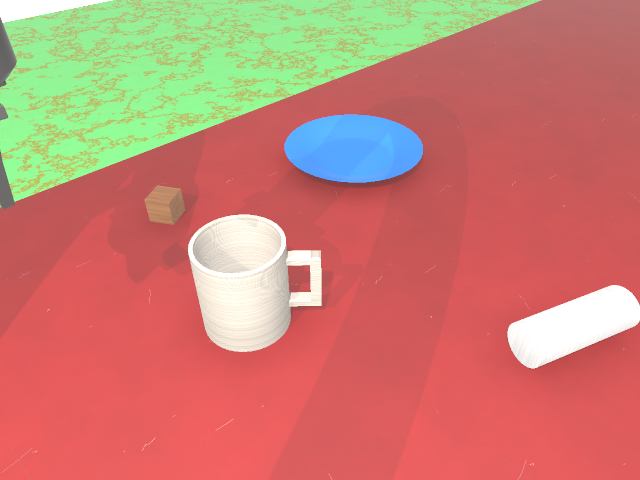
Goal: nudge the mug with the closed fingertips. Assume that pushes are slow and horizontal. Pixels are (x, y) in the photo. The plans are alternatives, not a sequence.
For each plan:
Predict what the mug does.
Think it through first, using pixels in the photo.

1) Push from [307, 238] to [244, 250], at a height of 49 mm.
Center of mass: [251, 288]
Looking along the push, its line passes 37 mm right of the center of mass.
Pushing on the right turns it counterclockwise.
Answer: It slides, and turns counterclockwise by about 20° (seen from above).

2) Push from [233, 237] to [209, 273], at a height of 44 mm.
Center of mass: [251, 288]
Looking along the push, its line passes 37 mm right of the center of mass.
Pushing on the right turns it counterclockwise.
Answer: It slides, and turns counterclockwise by about 45° (seen from above).
